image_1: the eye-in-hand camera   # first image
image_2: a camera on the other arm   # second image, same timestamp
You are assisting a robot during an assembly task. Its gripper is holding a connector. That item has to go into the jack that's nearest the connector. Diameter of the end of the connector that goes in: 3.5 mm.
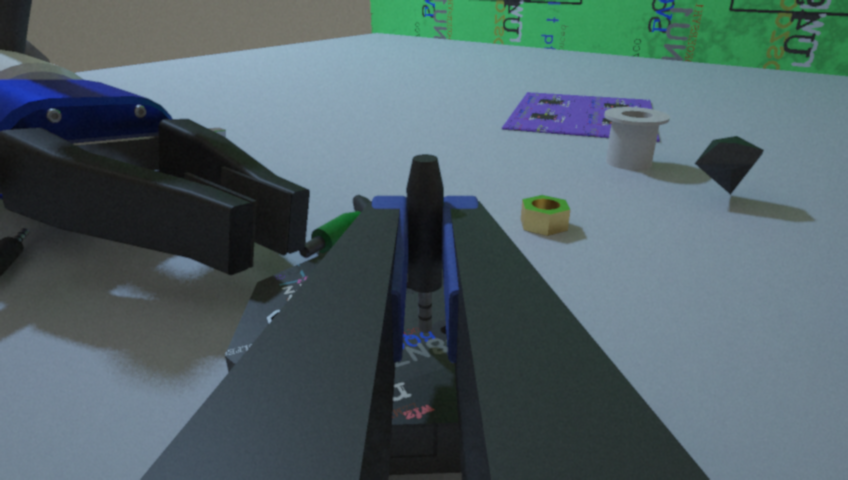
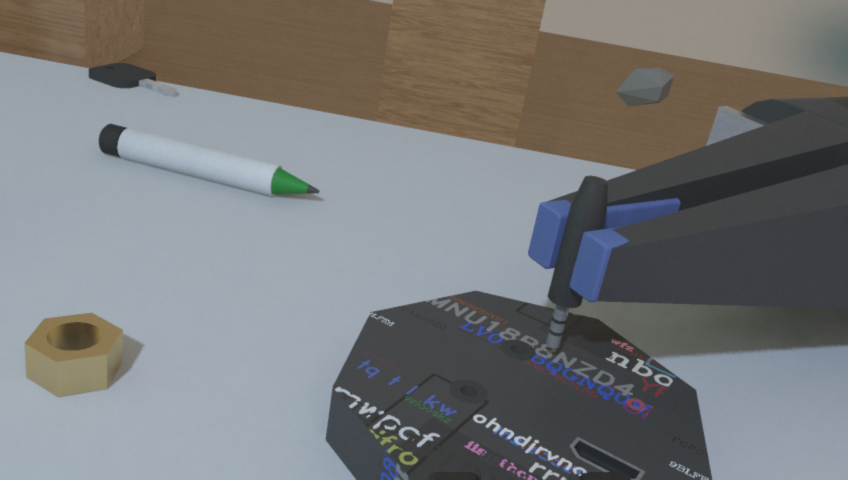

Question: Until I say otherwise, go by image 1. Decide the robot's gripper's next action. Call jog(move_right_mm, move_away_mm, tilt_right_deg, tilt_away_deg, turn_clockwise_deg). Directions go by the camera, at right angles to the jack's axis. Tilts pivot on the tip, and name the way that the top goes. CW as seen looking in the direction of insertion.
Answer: jog(6.0, 5.6, 0, 0, 0)
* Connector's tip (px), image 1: (425, 330)
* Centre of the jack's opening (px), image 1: (447, 330)
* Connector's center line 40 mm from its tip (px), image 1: (425, 184)
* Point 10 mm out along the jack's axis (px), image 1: (448, 298)
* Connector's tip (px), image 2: (552, 346)
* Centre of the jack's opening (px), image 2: (518, 349)
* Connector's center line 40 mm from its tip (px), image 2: (589, 204)
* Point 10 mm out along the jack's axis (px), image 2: (526, 316)
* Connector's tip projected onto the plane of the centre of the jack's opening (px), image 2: (548, 358)
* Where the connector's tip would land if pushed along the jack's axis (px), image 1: (425, 342)
